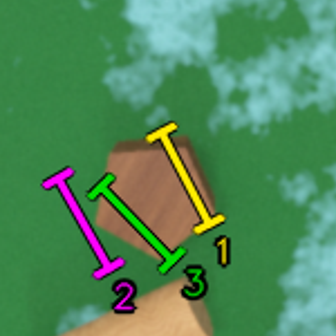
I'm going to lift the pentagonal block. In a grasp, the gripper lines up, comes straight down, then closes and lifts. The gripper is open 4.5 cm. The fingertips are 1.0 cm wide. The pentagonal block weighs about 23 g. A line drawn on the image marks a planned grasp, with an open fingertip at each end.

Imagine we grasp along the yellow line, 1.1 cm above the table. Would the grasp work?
Yes.
